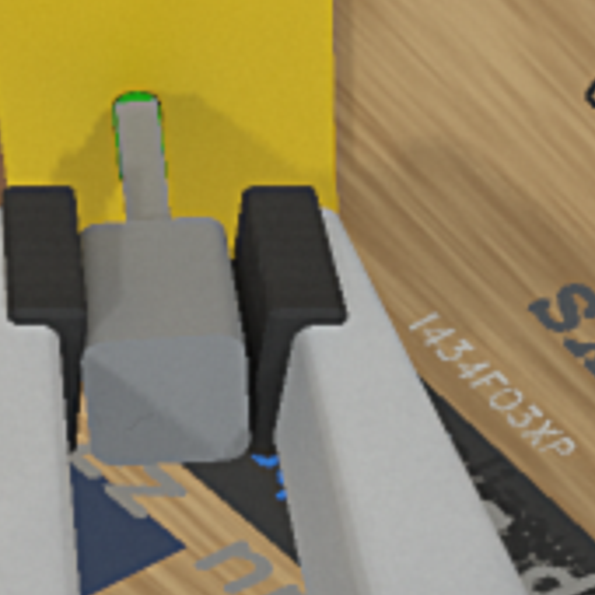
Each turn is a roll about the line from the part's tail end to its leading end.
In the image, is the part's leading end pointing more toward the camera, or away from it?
Away
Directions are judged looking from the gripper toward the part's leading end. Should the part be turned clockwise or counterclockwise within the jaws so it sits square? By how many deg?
Clockwise, 7 degrees
